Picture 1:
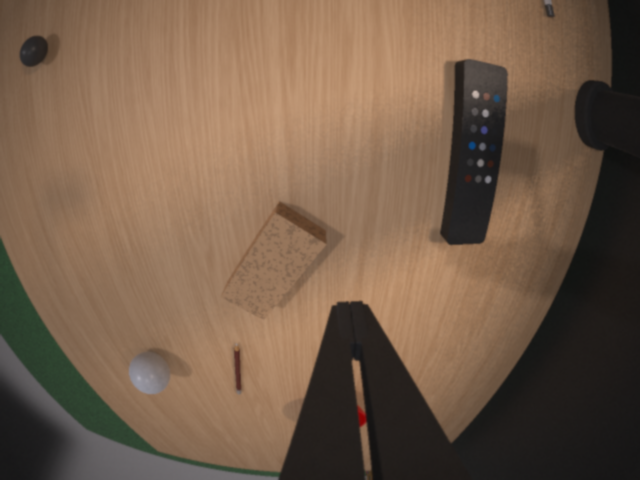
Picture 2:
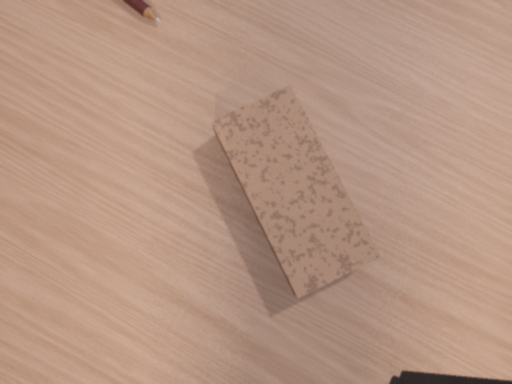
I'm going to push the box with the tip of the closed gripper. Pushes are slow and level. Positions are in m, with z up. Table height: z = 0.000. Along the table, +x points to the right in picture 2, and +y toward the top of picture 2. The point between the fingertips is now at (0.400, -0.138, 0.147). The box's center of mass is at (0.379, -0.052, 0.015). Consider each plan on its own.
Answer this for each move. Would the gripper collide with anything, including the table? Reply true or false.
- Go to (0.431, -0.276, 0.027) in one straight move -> false
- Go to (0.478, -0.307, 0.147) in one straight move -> false
